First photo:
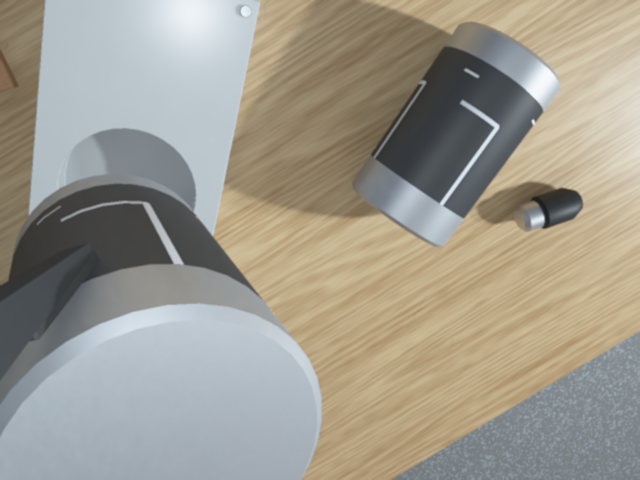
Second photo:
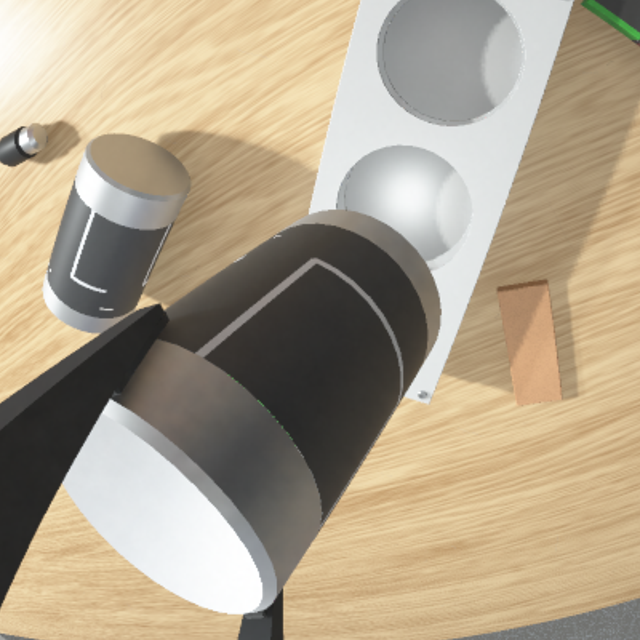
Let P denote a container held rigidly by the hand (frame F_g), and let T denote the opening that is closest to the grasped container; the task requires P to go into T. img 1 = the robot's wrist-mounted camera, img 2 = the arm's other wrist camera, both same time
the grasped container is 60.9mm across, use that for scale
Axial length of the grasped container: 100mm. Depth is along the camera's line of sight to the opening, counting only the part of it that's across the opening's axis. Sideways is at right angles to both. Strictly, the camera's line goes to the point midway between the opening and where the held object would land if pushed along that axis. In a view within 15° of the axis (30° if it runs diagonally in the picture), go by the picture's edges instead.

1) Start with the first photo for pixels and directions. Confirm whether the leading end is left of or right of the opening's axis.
right
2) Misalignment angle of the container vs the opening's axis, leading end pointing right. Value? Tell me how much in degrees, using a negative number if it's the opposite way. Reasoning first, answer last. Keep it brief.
Leading end at [116, 260]
50 mm back along its center line: [135, 330]
If it were straight, that would be at [92, 343]
The difference has a component of 37.9 px right
At about 4.1 px/mm, that's 37.9 / 4.1 = 9.2 mm
Its back end leans asin(9.2 / 50) = 11° that way, so its leading end points left
Final answer: -11
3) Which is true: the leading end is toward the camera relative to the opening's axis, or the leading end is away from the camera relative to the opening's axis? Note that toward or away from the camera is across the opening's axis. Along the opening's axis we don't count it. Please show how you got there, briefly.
The first photo: leading end at [116, 260], opening at [128, 194]
The second photo: leading end at [352, 297], opening at [403, 212]
Let g be the gap along the axis, d the offset away from the first photo's camera, and s the offset to the right in the first photo
s ≈ 3.3 mm
In the first photo it looks 22.8 mm out along the axis: 0.32 g + 0.95 d - 0.02 s = 22.8
In the second photo it looks 31.5 mm out along the axis: 0.33 g - 0.95 d = 31.5
Solving: g = 83.6 mm, d = -4.1 mm
Final answer: toward
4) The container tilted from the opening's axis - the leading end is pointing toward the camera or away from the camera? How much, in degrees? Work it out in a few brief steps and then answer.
Leading end at [116, 260]
50 mm back along its center line: [135, 330]
If it were straight, that would be at [92, 343]
The difference has a component of 19.5 px toward the camera
At about 3.4 px/mm, that's 19.5 / 3.4 = 5.7 mm
Its back end leans asin(5.7 / 50) = 7° that way, so its leading end points away from the camera
Final answer: away, 7 deg
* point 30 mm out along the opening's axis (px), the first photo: [121, 215]
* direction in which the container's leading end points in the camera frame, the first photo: [-0.42, -0.33, 0.85]
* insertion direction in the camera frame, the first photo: [-0.22, -0.38, 0.90]
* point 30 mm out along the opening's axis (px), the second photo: [393, 234]
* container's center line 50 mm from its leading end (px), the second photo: [269, 383]
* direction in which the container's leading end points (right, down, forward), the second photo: [0.37, -0.44, 0.82]
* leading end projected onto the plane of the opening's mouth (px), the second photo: [392, 218]
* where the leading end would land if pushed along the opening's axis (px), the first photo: [138, 187]
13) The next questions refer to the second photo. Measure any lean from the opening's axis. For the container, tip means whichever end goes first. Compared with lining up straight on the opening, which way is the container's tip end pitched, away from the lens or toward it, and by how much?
Toward the lens, 7°
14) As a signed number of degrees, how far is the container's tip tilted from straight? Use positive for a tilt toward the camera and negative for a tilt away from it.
+7°
